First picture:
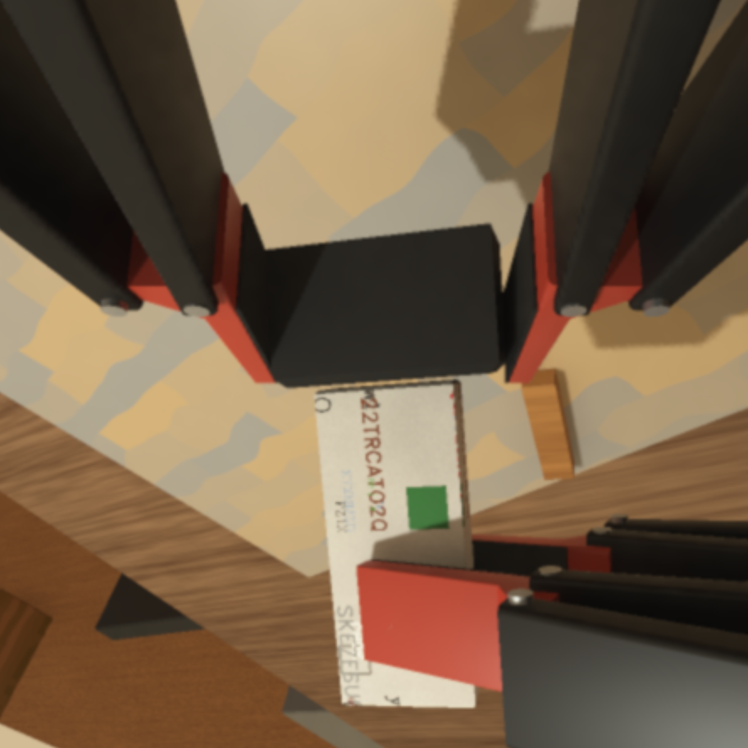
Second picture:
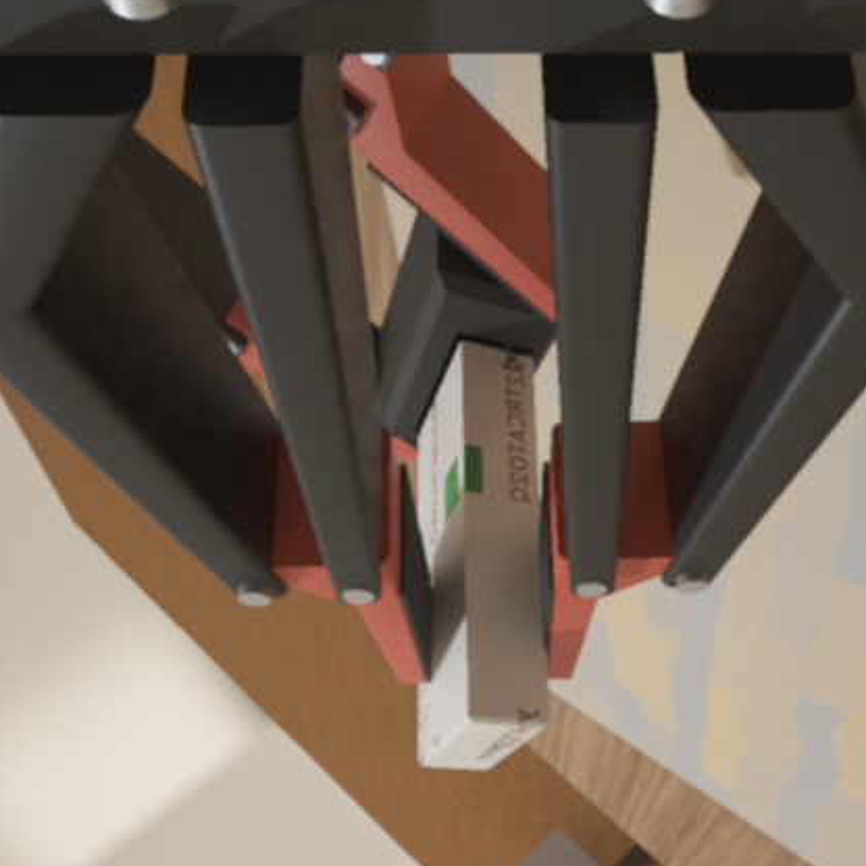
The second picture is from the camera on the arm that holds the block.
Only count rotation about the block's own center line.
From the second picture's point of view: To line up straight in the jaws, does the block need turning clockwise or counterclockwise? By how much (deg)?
counterclockwise, 21°
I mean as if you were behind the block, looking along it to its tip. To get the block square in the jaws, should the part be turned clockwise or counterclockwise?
counterclockwise
